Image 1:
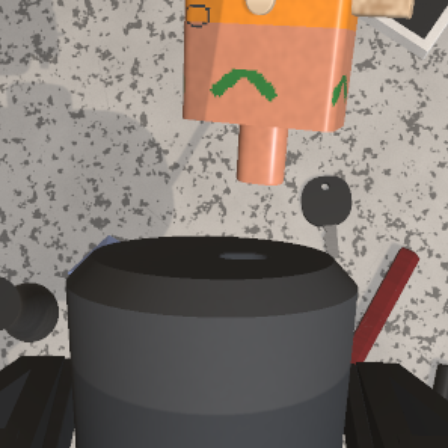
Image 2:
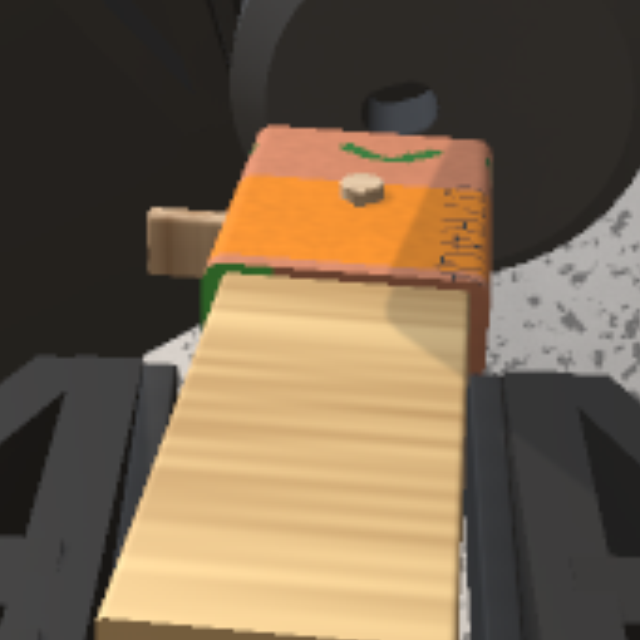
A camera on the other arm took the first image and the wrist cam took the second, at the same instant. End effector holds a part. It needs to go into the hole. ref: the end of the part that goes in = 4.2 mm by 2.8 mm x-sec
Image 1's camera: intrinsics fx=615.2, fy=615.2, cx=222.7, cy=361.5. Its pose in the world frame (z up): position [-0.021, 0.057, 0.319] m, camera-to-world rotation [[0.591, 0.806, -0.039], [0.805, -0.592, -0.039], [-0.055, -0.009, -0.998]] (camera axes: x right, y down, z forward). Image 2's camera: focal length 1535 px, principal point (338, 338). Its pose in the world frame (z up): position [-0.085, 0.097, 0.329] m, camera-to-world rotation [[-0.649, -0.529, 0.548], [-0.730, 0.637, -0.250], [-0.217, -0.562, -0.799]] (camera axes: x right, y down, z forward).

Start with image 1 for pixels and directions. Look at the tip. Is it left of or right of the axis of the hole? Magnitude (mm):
right, 1 mm
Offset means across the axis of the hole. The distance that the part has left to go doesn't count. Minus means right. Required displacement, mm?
1 mm
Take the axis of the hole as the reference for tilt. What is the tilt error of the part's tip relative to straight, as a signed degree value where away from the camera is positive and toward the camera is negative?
+7°
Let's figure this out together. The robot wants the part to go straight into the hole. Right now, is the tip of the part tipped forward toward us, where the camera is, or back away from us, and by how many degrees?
Back away from us, 7 degrees.
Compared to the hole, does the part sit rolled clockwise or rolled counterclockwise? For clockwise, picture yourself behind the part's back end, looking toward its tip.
clockwise
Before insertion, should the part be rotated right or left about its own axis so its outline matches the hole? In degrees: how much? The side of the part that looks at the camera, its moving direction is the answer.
right, 19 degrees
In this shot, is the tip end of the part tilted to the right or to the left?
It's tilted to the left.
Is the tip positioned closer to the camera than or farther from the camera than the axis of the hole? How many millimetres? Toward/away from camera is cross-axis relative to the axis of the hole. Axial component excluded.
closer, 1 mm
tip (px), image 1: (259, 181)
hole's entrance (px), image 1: (244, 255)
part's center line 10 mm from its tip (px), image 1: (269, 52)
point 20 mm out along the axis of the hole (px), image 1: (253, 6)
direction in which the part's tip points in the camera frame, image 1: [-0.05, 0.89, 0.46]
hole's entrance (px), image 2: (399, 111)
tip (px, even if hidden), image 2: (378, 157)
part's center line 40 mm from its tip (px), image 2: (295, 587)
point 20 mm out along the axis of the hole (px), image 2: (399, 290)
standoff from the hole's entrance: 7 mm
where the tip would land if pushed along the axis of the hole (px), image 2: (379, 105)
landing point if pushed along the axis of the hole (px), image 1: (256, 257)
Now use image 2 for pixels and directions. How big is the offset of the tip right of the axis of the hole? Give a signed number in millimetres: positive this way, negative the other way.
-1
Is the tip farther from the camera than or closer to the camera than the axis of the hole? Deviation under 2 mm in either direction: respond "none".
none
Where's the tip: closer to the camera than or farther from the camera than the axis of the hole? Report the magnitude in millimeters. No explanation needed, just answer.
0 mm
